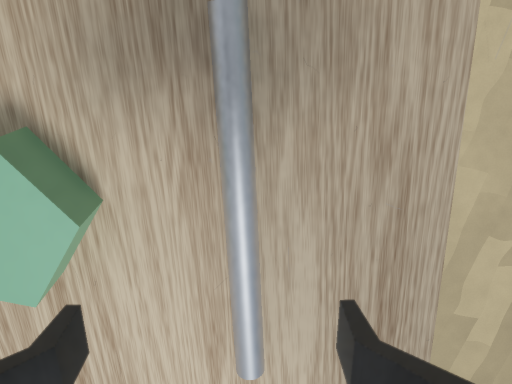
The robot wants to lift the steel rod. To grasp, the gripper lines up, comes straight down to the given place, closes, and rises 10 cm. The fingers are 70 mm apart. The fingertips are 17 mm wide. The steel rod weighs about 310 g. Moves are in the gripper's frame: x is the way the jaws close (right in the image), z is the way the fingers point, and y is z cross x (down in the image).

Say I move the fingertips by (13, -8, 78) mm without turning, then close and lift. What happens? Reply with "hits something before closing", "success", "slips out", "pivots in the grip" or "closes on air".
closes on air
